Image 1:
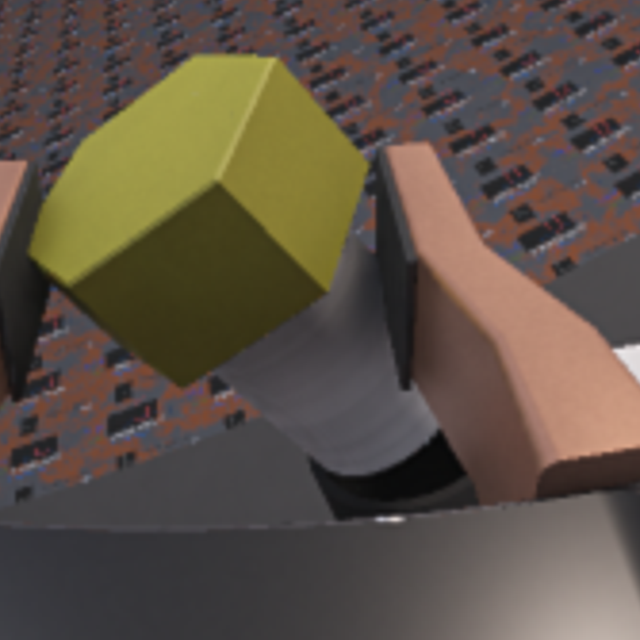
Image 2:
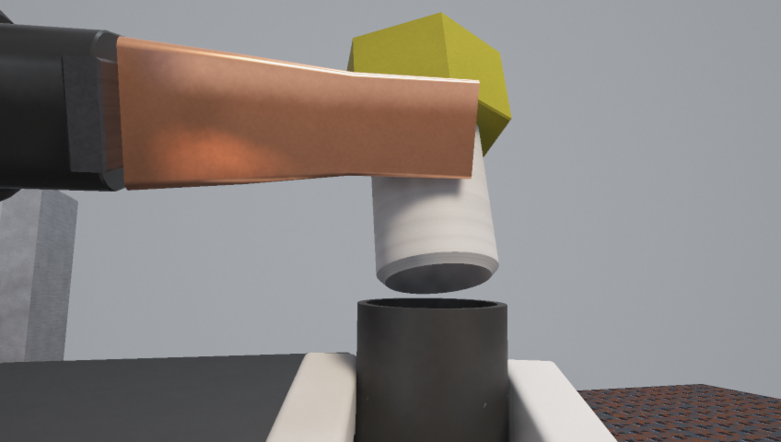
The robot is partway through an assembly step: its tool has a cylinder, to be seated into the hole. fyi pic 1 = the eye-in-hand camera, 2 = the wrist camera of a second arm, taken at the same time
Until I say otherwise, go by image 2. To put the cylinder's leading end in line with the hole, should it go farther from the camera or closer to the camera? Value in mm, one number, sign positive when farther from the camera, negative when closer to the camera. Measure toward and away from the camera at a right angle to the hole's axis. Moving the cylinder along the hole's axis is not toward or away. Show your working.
Image 2: leading end at (438, 280), hole at (431, 302)
Image 1: leading end at (390, 404), hole at (410, 429)
Let g be the gap along the axis, d the offset away from image 2's camera, and s the offset to the right in image 2
s ≈ 1.6 mm
In image 2 it looks 5.4 mm out along the axis: 1.0 g + 0.07 d = 5.4
In image 1 it looks -1.5 mm across the axis (right is positive): -0.95 d + 0.31 s = -1.5
Solving: g = 5.3 mm, d = 2.1 mm
Answer: -2.1
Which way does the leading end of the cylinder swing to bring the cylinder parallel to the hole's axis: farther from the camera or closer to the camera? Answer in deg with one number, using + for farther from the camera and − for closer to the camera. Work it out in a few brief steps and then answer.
If it were straight, the cylinder would be seen about 88° from end-on
It's seen about 106° from end-on
Its back end leans 106 - 88 = 18° farther from the camera, so its leading end points closer to the camera
Answer: 18
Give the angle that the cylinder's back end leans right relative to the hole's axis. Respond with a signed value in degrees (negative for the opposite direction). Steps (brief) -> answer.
Leading end at (438, 280)
50 mm back along its center line: (421, 108)
If it were straight, that would be at (438, 79)
The difference has a component of 17.7 px left
At about 3.77 px/mm, that's 17.7 / 3.77 = 4.7 mm
Its back end leans asin(4.7 / 50) = 5° that way, so its leading end points right
Answer: -5
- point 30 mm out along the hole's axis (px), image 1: (360, 300)
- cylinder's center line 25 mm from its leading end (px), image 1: (300, 319)
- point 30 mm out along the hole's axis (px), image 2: (431, 177)
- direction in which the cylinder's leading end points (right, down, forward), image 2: [0.06, 0.92, -0.39]
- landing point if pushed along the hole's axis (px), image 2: (438, 302)
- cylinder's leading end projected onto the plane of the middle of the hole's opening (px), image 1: (398, 424)
